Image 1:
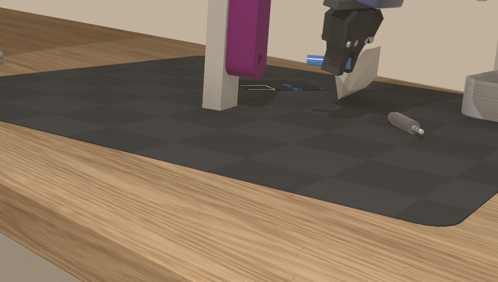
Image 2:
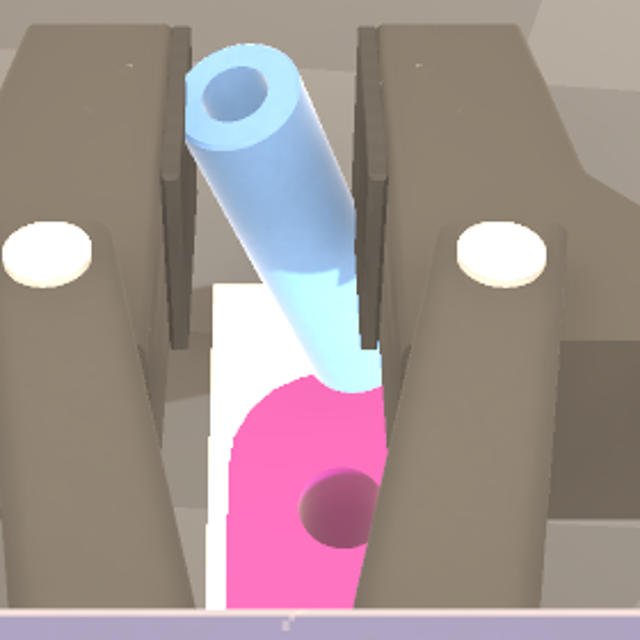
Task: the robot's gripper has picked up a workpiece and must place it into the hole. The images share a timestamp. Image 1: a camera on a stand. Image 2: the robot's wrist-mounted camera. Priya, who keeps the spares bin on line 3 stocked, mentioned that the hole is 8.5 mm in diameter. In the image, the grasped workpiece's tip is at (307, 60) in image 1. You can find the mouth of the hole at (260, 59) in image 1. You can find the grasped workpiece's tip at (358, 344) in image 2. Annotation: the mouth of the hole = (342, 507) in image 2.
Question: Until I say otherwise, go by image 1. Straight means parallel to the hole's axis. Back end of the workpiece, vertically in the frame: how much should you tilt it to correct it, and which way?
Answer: 3°, down

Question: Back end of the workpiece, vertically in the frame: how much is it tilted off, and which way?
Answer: 3°, up

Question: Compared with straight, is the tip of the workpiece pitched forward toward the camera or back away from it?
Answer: The tip is pitched forward toward the camera.

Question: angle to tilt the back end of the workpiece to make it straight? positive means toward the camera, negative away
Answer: +16°

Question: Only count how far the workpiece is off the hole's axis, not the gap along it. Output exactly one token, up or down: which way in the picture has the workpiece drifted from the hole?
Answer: up
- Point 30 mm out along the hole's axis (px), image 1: (296, 64)
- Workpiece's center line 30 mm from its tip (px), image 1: (348, 63)
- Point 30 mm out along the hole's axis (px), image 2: (355, 350)
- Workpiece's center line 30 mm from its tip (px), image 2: (243, 111)
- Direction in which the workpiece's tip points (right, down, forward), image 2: [0.28, 0.55, 0.79]
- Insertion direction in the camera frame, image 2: [0.00, 0.58, 0.82]
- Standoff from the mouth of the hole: 38.0 mm
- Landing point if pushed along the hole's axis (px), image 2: (341, 547)
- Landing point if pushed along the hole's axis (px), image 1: (260, 54)

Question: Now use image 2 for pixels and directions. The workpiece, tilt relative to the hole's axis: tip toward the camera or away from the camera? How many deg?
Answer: Away, 2 degrees

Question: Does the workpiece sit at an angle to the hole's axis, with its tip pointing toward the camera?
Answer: No
